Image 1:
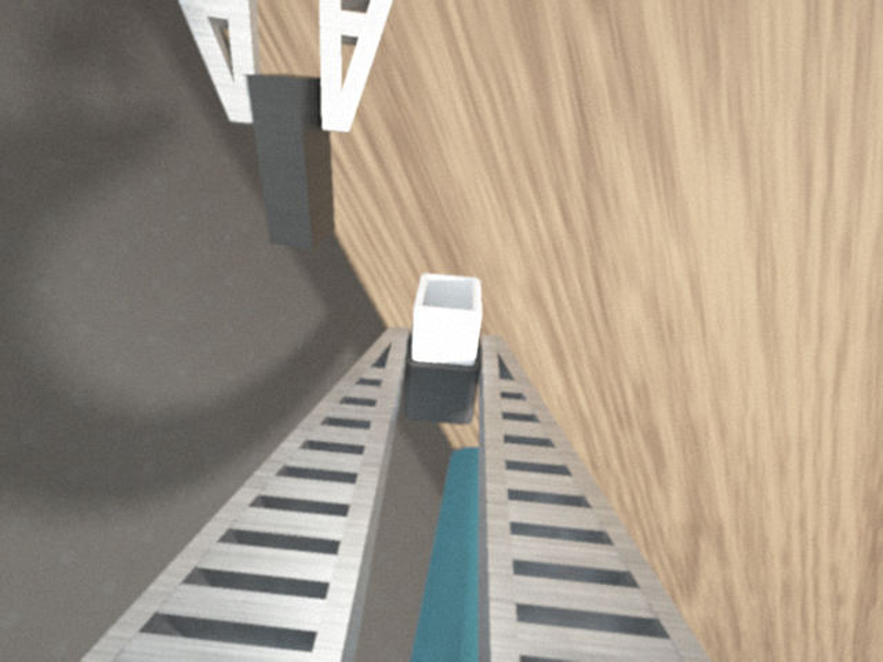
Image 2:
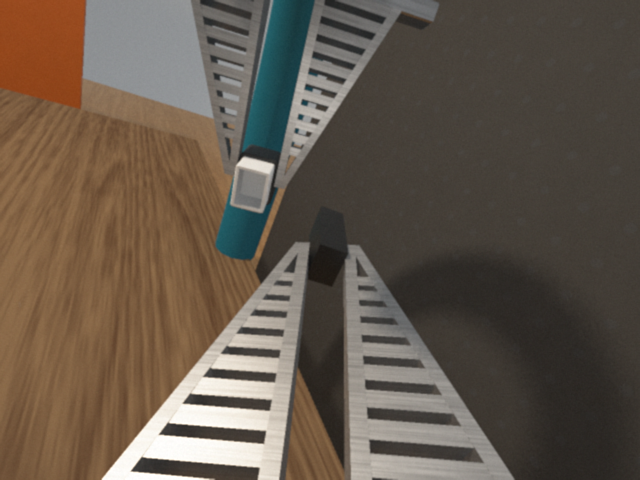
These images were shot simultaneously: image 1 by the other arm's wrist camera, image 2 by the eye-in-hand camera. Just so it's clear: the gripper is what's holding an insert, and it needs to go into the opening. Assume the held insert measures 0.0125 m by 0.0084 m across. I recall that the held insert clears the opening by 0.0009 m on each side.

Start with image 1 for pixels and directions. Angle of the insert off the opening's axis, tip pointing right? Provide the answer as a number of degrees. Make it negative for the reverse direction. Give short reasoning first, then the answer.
Tip at (304, 235)
20 mm back along its center line: (294, 126)
If it were straight, that would be at (292, 126)
The difference has a component of 1.6 px right
At about 5.84 px/mm, that's 1.6 / 5.84 = 0.3 mm
Its tail end leans asin(0.3 / 20) = 1° that way, so its tip points left
Final answer: -1

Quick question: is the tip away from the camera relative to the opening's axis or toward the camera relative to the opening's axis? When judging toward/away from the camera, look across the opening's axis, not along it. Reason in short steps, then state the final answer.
Image 1: tip at (304, 235), opening at (449, 292)
Image 2: tip at (325, 224), opening at (249, 190)
Let g be the gap along the axis, d the offset away from image 1's camera, and s the offset to the right in image 1
s ≈ -29.3 mm
In image 1 it looks 8.8 mm out along the axis: 0.9 g + 0.44 d + 0.08 s = 8.8
In image 2 it looks -3.5 mm out along the axis: 0.39 g + 0.8 d + 0.45 s = -3.5
Solving: g = 8.5 mm, d = 8.0 mm
Final answer: away

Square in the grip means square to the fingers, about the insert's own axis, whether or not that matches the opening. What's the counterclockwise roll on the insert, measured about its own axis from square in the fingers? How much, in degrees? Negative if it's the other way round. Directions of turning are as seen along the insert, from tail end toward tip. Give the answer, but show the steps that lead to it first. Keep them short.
Across its tip, its midline runs from (284, 233) to (324, 238)
Square in the fingers, that would run from (282, 235) to (325, 236)
So it's rolled about 19° clockwise
Final answer: -19

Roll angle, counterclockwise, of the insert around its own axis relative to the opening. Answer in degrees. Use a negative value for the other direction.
-5
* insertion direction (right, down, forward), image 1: [-0.06, 0.84, 0.53]
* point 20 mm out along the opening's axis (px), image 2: (237, 211)
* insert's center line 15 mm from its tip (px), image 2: (326, 244)
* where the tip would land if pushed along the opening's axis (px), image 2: (325, 214)
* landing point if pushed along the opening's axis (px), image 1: (308, 275)

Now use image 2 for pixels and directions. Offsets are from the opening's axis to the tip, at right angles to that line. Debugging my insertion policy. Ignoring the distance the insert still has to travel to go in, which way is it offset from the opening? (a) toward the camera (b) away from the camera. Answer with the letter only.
b

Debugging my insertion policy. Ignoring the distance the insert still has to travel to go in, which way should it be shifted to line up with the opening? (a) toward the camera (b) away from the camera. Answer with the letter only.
a
